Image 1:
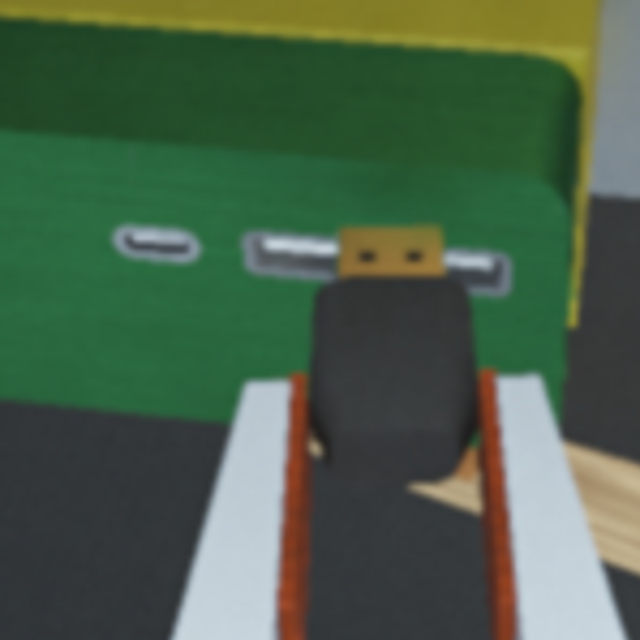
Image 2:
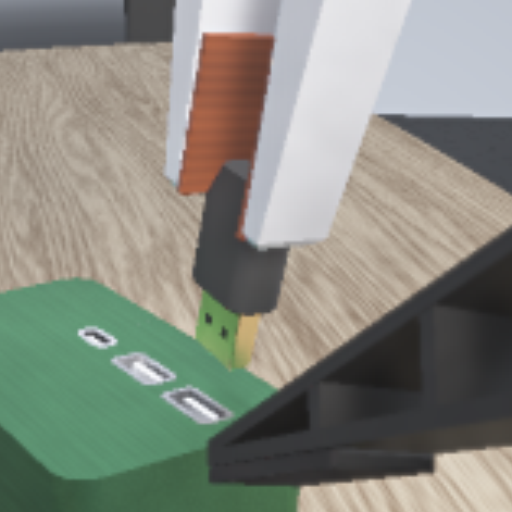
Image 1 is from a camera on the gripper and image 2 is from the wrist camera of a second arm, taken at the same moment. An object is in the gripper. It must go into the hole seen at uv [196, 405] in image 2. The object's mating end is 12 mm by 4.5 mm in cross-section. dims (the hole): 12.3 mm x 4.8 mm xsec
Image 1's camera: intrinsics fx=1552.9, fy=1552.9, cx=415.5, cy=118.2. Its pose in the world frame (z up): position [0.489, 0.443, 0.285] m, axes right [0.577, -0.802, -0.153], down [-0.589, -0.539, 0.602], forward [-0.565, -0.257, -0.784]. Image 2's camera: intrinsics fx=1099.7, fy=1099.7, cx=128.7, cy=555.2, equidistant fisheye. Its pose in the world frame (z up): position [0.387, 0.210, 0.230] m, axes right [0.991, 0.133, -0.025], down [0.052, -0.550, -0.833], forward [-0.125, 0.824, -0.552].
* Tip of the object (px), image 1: [390, 241]
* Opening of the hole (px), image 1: [450, 270]
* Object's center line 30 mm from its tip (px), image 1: [394, 426]
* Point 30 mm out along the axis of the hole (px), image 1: [412, 462]
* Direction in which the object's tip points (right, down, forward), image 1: [-0.02, -0.54, 0.84]
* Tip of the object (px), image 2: [221, 352]
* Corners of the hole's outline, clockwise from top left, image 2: [166, 395], [189, 389], [228, 415], [204, 421]
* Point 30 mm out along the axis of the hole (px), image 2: [197, 239]
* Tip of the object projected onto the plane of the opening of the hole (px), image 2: [220, 381]
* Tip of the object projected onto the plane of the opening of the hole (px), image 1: [398, 209]
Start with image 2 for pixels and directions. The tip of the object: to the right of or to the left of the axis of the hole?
Right
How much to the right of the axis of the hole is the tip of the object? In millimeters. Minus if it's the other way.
4.2
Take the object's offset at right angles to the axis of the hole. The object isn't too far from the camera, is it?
Yes, it is.
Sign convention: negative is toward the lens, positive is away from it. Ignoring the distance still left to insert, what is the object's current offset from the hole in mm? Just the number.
10.1
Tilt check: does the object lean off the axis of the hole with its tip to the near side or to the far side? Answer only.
Far side
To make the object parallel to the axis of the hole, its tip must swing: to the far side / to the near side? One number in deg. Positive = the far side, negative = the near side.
-6
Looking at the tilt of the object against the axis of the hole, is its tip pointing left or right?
Left
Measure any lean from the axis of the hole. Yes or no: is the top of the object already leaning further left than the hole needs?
no
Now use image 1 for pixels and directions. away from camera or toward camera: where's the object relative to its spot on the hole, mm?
toward camera, 7.8 mm
